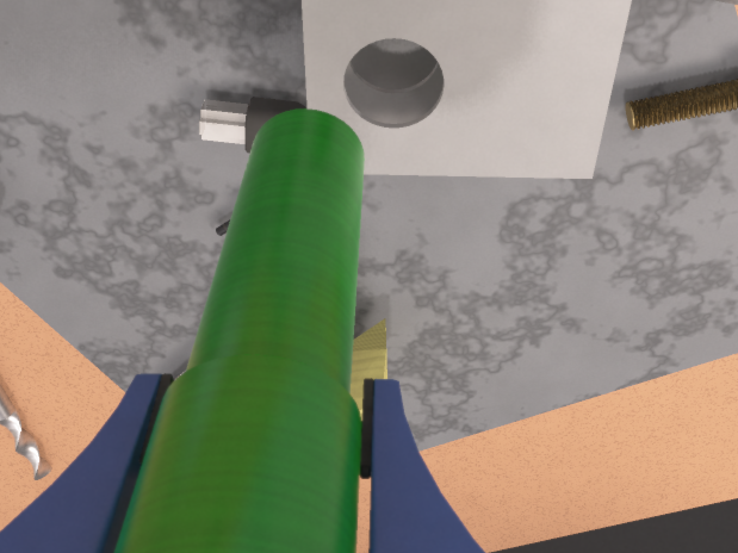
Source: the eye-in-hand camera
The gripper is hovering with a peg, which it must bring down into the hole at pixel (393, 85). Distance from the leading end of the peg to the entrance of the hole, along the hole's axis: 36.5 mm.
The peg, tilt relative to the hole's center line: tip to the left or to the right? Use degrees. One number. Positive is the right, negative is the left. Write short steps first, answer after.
Tip at [308, 157]
50 mm back along its center line: [280, 316]
If it were straight, that would be at [280, 316]
The difference has a component of 0.2 px to the right
At about 5.79 px/mm, that's 0.2 / 5.79 = 0.0 mm
Its rear end leans asin(0.0 / 50) = 0° that way
Answer: 0
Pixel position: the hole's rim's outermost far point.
[388, 127]
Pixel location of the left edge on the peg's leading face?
[252, 152]
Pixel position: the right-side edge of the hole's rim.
[443, 89]
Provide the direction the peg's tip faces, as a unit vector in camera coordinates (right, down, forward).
[0.00, -0.58, 0.81]
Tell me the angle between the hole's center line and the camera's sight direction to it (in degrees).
28
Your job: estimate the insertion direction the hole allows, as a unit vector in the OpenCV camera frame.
[0.00, -0.58, 0.81]
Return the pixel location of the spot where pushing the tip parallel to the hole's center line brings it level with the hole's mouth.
[321, 82]
